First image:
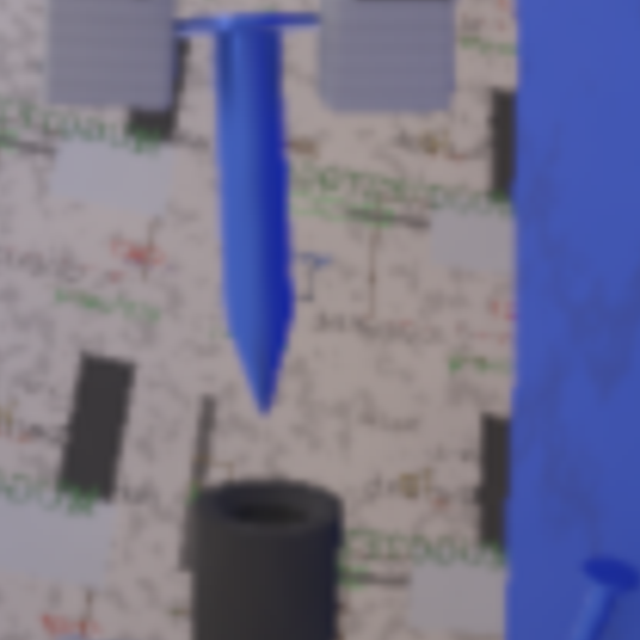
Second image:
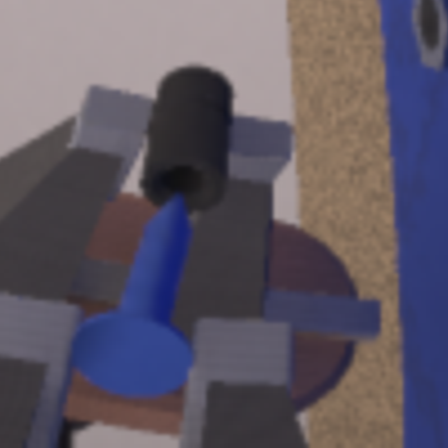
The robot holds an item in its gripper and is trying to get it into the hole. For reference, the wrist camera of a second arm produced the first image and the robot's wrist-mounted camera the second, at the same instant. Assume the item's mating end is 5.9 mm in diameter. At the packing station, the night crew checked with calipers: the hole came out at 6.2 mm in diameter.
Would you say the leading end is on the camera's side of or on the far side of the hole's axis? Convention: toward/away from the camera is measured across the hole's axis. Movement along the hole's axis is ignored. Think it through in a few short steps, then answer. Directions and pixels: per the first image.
The first image: leading end at (264, 415), hole at (269, 504)
The second image: leading end at (178, 196), hole at (182, 186)
Let g be the gap along the axis, d the offset away from the first image's camera, and s the offset to the right in the first image
s ≈ -0.6 mm
In the first image it looks 7.8 mm out along the axis: 0.91 g + 0.41 d = 7.8
In the second image it looks 1.4 mm out along the axis: 0.7 g - 0.72 d + 0.05 s = 1.4
Solving: g = 6.6 mm, d = 4.4 mm
Final answer: far side

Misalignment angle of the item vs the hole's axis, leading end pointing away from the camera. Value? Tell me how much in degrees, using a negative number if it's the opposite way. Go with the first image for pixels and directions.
-9

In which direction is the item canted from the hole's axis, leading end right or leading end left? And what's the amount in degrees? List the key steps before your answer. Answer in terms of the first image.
Leading end at (264, 415)
30 mm back along its center line: (248, 72)
If it were straight, that would be at (275, 74)
The difference has a component of 27.8 px left
At about 12.22 px/mm, that's 27.8 / 12.22 = 2.3 mm
Its tail end leans asin(2.3 / 30) = 4° that way, so its leading end points right
Final answer: 4° right
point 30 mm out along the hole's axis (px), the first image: (280, 162)
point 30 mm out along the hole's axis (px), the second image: (158, 342)
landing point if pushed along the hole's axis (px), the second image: (183, 165)
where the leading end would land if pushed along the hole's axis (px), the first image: (262, 483)
